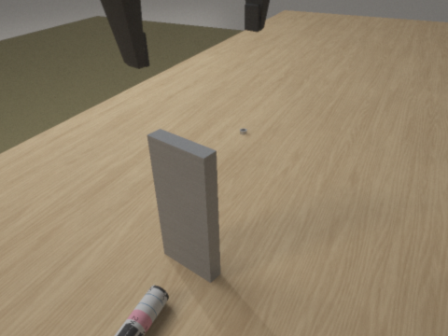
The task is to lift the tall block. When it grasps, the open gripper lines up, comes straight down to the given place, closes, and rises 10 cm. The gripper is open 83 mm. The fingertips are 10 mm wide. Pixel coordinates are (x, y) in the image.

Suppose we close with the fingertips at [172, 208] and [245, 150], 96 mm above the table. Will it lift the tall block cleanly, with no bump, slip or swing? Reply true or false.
true
